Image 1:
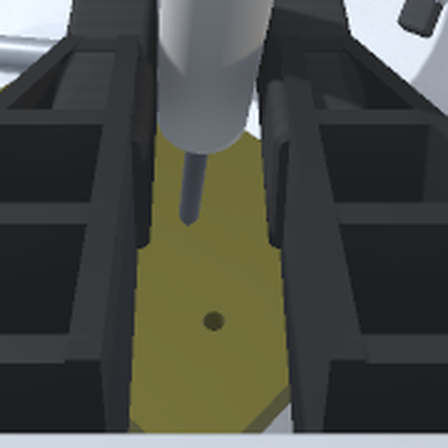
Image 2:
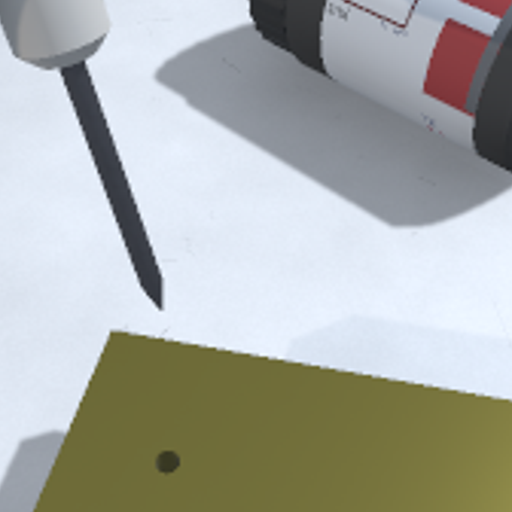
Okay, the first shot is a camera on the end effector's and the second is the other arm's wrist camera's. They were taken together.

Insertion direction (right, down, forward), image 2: [0.01, 0.67, 0.74]
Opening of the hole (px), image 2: (167, 461)
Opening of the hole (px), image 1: (213, 321)
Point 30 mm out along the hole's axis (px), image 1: (215, 205)
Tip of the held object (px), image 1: (187, 224)
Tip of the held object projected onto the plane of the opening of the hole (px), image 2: (181, 431)
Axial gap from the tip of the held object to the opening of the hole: 29.8 mm
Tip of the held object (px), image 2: (161, 310)

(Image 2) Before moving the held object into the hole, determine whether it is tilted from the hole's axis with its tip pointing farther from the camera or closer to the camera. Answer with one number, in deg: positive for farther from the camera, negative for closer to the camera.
-17
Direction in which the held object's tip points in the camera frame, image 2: [0.22, 0.81, 0.54]
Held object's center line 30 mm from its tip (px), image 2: (83, 96)
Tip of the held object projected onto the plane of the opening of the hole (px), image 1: (189, 339)

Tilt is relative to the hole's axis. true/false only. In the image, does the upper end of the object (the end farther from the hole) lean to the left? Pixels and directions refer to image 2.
true
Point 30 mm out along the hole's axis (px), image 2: (143, 342)

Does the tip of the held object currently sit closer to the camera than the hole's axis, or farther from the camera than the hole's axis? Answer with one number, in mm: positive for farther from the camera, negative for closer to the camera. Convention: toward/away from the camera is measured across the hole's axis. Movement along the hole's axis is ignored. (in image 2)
+4.7

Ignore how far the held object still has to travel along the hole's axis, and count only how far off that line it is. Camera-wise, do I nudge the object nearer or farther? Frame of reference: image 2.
nearer
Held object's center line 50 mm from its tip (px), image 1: (209, 54)

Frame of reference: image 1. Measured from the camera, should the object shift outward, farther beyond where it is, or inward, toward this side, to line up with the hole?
Outward

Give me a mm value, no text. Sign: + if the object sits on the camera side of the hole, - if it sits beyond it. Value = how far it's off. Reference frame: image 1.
3.6
